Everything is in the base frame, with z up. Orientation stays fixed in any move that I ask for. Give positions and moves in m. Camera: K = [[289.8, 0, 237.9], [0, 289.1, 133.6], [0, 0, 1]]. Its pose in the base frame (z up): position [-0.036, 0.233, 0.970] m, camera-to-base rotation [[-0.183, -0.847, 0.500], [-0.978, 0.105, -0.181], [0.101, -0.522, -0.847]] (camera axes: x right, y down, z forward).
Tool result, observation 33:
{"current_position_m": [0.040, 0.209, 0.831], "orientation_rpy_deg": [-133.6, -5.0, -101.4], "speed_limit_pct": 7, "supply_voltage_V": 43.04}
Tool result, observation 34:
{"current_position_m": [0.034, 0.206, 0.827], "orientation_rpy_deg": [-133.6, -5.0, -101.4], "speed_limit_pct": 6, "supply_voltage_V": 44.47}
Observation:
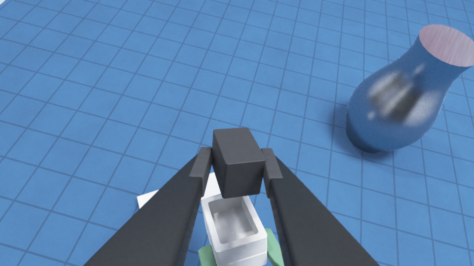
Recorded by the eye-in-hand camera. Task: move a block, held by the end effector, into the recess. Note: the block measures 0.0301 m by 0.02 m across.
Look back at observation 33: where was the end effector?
[0.040, 0.209, 0.831]
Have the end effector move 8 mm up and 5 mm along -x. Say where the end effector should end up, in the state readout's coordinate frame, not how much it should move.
[0.029, 0.206, 0.835]
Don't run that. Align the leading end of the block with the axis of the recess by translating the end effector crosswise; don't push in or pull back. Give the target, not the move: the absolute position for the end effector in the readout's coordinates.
[0.025, 0.211, 0.831]
